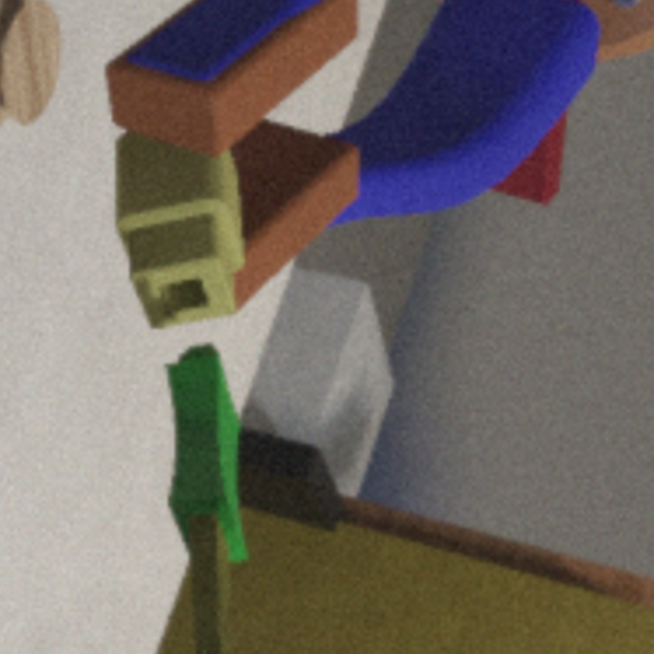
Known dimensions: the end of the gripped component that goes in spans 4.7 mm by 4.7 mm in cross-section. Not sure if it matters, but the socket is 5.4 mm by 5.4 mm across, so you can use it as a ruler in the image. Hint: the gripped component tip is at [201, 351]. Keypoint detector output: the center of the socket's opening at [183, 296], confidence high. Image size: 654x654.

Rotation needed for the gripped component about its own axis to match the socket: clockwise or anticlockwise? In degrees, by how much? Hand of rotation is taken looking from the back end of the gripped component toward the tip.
Hard to tell from this view: probably between 5 degrees clockwise and 28 degrees anticlockwise. A closer look or another angle would help.

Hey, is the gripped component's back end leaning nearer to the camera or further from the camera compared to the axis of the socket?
nearer

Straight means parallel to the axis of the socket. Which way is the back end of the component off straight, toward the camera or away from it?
Toward the camera, by 2°.

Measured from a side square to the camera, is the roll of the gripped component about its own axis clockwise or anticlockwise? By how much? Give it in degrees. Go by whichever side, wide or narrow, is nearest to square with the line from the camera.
Hard to tell from this view: probably between 2 degrees clockwise and 31 degrees anticlockwise. I'd look again from closer, or from another side.

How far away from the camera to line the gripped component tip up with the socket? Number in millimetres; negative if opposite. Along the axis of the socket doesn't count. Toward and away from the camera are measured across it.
-0.9

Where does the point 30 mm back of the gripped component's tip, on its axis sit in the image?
[209, 566]

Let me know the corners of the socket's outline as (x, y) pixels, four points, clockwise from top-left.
[156, 287], [200, 278], [210, 306], [167, 314]

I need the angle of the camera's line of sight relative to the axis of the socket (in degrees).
49 degrees

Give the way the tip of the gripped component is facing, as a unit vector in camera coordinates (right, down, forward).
[0.03, -0.81, 0.59]

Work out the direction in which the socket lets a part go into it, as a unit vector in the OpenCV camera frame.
[0.01, -0.83, 0.56]

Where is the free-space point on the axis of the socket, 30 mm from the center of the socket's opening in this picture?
[194, 505]

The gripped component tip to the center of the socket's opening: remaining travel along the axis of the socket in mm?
7.9 mm

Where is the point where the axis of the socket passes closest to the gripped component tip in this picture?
[186, 347]

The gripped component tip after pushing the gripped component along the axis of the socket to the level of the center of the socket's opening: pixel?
[198, 300]
